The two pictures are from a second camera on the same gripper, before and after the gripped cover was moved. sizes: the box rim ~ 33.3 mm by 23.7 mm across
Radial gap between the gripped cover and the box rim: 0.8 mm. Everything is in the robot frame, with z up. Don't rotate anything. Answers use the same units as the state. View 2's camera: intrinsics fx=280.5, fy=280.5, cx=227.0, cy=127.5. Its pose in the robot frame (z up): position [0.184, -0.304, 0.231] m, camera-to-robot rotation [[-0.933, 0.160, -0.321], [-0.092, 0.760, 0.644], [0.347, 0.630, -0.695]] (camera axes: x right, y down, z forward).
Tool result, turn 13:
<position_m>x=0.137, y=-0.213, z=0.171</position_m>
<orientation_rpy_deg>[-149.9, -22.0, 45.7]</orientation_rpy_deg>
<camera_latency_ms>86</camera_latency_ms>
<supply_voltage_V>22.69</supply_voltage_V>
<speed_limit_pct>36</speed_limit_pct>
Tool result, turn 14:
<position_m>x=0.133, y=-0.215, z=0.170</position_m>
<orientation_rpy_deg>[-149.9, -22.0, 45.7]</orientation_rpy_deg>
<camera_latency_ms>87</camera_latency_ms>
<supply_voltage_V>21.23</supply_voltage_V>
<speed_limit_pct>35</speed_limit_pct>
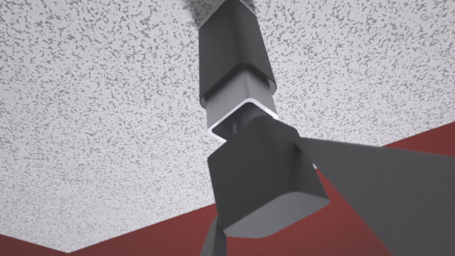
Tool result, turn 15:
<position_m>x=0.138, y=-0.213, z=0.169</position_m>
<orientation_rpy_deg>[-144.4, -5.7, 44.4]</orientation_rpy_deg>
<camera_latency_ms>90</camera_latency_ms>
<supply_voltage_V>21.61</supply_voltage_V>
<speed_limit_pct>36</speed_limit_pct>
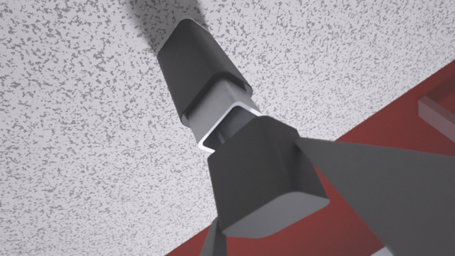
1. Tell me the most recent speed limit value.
36%
